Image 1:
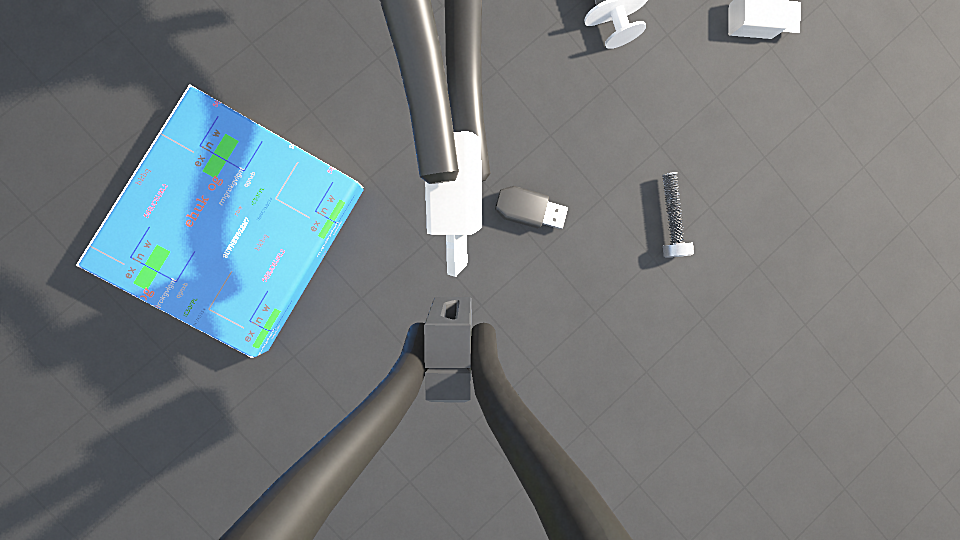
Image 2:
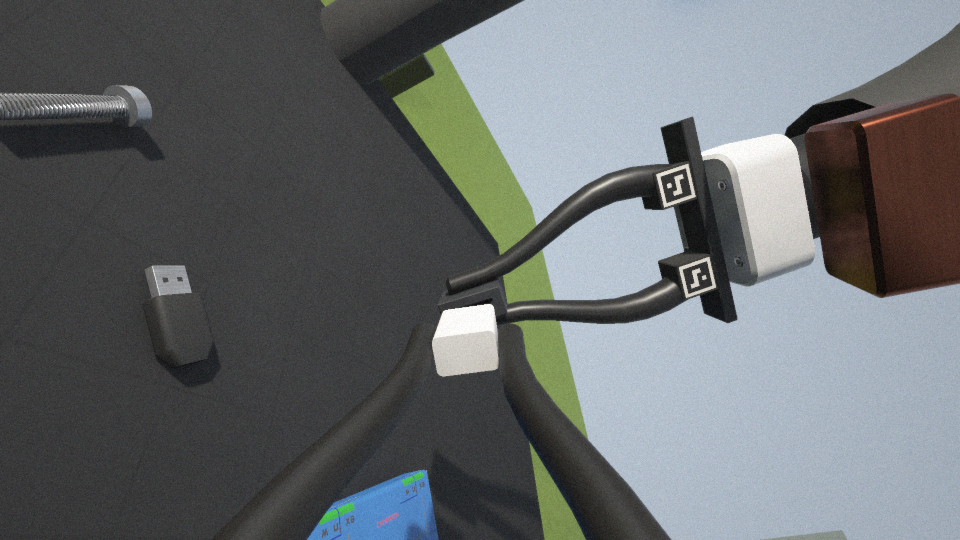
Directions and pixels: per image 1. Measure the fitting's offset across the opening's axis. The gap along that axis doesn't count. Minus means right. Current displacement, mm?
-2.0 mm
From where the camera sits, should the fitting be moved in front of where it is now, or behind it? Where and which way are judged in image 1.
behind
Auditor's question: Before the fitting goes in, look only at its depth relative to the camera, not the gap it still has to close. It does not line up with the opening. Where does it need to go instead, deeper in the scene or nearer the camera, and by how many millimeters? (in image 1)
Deeper in the scene, 1.1 mm
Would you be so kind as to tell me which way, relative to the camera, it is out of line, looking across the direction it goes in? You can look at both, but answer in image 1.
Toward the camera
